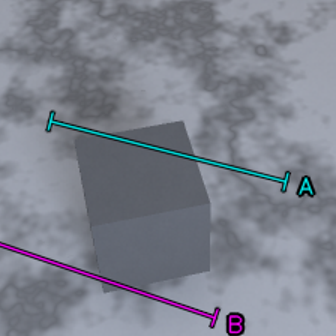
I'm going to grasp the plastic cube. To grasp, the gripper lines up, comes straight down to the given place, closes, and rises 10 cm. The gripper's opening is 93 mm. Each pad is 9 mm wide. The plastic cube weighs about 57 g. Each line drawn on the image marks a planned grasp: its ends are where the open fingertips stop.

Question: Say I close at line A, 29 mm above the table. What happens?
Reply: It slips out as the fingers close.
